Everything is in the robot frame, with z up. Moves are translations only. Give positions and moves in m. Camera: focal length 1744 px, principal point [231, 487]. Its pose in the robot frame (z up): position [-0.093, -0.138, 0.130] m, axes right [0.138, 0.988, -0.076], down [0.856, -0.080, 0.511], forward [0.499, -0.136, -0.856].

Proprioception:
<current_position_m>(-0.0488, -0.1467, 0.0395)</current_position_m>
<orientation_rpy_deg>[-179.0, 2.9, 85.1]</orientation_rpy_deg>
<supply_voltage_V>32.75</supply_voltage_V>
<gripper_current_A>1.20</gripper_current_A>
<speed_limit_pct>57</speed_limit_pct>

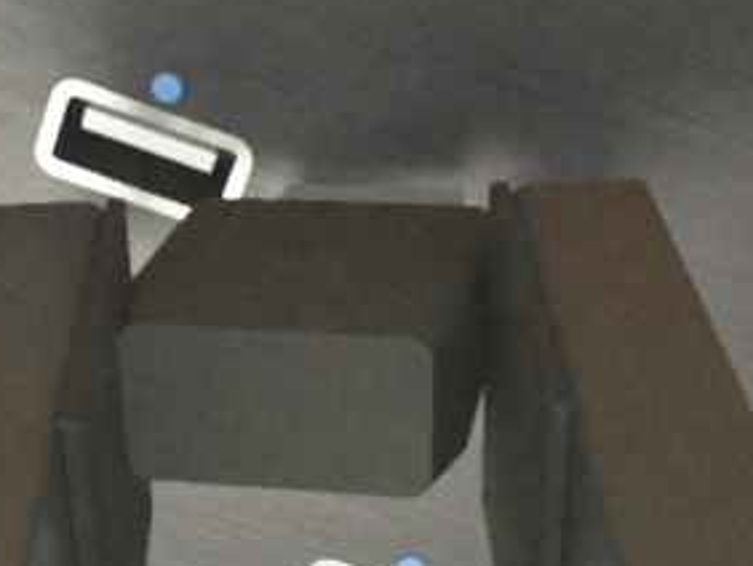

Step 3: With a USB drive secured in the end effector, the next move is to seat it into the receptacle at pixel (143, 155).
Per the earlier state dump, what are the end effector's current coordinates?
(-0.0488, -0.1467, 0.0395)
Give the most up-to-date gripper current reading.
1.20 A
